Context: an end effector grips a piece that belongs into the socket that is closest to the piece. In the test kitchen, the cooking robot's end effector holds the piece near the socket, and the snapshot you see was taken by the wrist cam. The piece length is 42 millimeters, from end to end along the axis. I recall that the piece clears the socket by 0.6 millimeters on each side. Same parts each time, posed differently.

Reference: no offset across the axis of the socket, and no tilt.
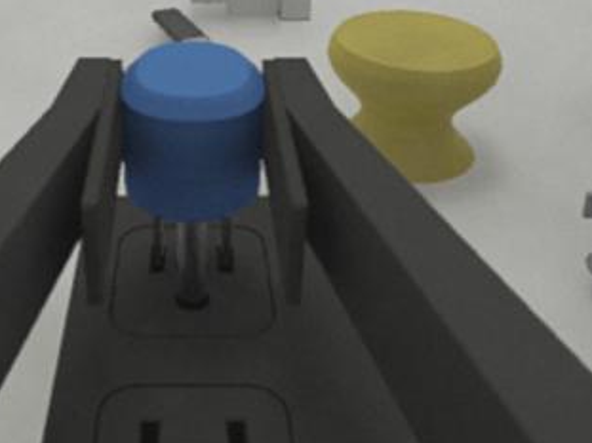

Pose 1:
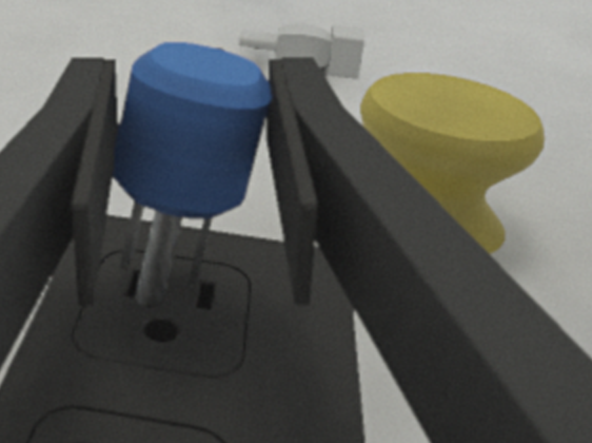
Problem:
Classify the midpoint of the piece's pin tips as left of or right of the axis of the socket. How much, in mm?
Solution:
2.5 mm left

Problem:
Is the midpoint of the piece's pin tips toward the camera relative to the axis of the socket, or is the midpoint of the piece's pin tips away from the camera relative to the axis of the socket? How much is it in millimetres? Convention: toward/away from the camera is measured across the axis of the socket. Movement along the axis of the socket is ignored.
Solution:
2.4 mm away

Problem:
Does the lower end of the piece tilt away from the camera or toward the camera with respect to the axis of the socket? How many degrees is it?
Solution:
5° toward

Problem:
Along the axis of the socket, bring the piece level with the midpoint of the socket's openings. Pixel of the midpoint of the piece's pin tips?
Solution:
(153, 296)

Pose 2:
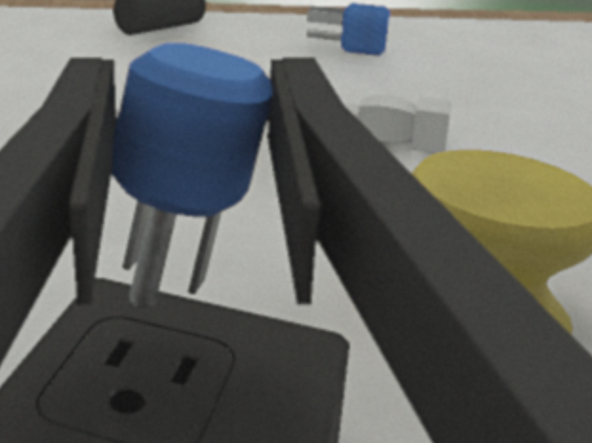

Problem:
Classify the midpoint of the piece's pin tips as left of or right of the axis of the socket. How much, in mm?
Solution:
1.8 mm right

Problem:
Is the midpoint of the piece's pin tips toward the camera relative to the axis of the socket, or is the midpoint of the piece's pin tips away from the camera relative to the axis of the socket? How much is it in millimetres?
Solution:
4.8 mm away

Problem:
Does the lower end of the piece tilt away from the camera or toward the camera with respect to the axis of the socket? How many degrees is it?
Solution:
4° toward

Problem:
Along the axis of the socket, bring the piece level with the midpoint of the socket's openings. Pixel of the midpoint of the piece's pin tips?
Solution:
(150, 360)

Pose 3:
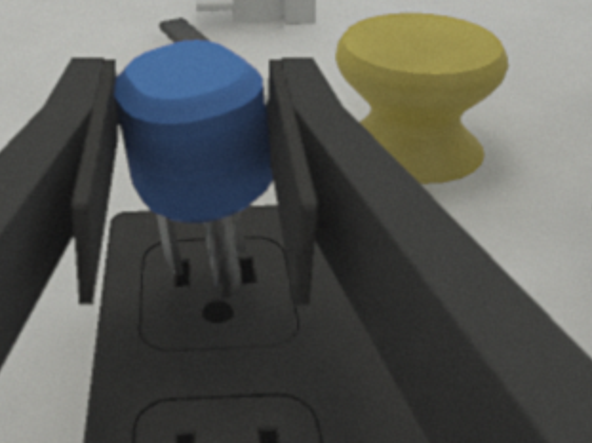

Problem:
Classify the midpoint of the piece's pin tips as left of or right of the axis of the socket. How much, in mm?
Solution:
0.0 mm

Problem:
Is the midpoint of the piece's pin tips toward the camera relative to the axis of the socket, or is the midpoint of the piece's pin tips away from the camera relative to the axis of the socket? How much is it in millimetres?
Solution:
2.2 mm toward

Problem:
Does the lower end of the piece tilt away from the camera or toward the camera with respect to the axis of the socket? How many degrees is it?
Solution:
0°

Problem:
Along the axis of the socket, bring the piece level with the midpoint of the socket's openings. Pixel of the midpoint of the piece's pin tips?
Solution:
(216, 296)

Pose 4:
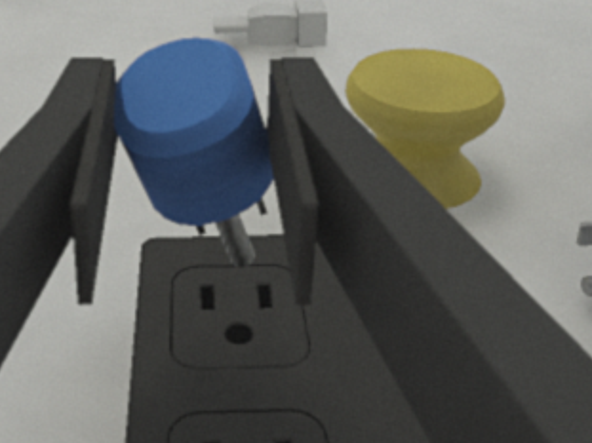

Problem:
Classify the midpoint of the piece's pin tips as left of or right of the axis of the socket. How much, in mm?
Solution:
0.1 mm left

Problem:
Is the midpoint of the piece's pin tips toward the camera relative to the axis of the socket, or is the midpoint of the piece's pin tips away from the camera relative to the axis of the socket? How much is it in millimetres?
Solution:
6.3 mm toward

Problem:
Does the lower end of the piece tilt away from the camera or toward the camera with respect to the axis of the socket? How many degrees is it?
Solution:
17° away

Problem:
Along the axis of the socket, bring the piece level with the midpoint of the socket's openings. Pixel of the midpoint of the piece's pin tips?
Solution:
(237, 334)

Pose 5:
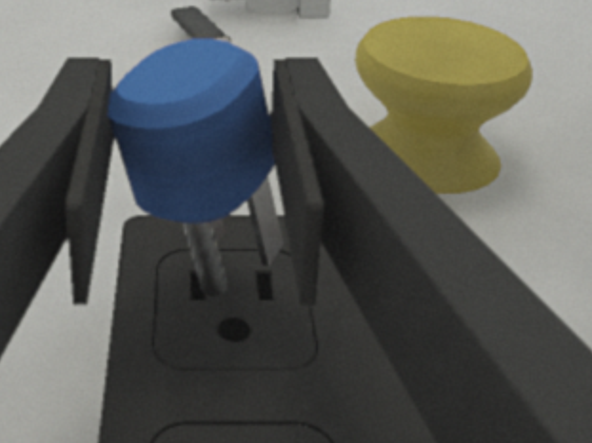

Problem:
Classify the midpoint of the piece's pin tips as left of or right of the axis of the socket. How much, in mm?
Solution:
0.6 mm left

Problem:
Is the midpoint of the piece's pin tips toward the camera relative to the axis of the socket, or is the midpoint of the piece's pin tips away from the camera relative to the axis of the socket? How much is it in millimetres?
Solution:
3.2 mm away

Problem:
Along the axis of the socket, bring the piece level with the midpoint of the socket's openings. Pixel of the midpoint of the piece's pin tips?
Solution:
(229, 291)
